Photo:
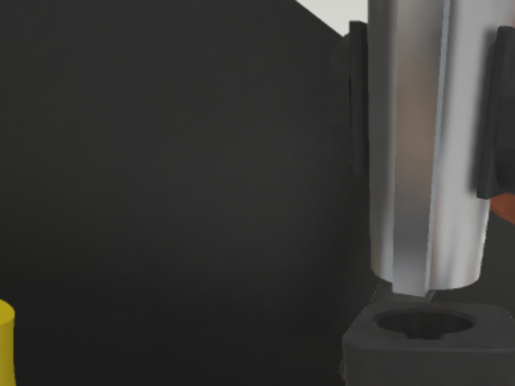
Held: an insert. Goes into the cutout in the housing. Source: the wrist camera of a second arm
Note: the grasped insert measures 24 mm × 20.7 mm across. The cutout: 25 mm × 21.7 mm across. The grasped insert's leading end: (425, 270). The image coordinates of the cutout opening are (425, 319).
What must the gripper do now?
Swing the insert's back end 3° left and 11° away from the camera, pivoting on its leading end. Turn it 10° counterclockwise, as seen from its back end. Shift the insert 8.8 mm away from the camera. Then guide it straight in.
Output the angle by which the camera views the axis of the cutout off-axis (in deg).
76°
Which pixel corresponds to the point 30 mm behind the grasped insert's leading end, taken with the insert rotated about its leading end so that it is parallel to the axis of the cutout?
(427, 76)
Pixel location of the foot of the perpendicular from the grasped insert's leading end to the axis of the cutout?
(425, 264)
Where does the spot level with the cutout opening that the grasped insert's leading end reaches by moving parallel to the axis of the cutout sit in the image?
(424, 330)
